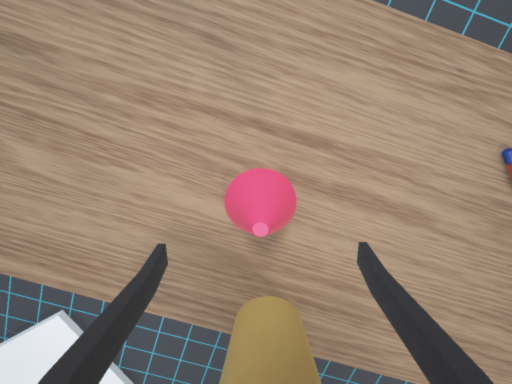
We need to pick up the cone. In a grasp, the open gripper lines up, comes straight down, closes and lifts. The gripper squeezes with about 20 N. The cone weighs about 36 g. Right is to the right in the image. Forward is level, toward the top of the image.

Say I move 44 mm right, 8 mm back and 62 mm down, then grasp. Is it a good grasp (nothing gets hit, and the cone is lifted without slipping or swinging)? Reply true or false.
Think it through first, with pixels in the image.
Open fingertips: (257, 214) and (400, 213)
Their height above the table: 32 mm
Way in: a finger hits the cone at (256, 230).
Answer: false
